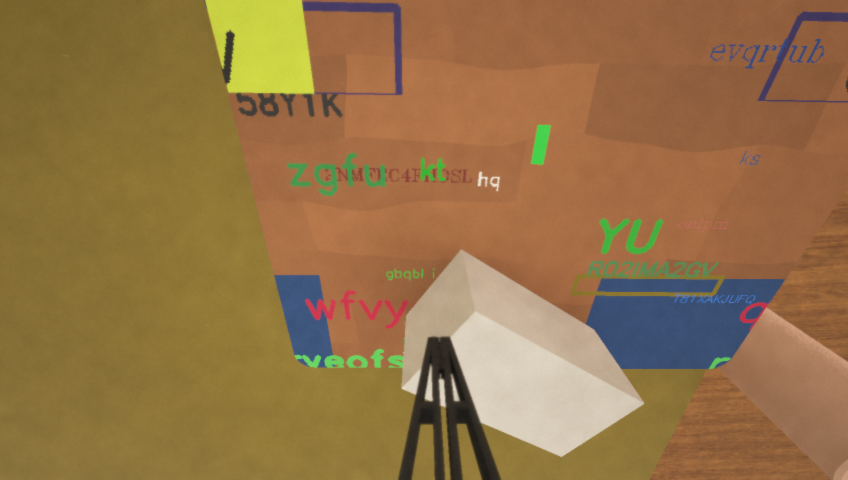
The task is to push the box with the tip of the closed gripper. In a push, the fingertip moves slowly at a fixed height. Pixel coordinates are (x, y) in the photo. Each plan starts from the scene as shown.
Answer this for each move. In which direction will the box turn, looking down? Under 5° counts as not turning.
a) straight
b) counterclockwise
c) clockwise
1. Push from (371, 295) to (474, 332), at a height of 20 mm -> a
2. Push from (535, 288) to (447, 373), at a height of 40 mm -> b
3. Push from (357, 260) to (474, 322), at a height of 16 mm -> a
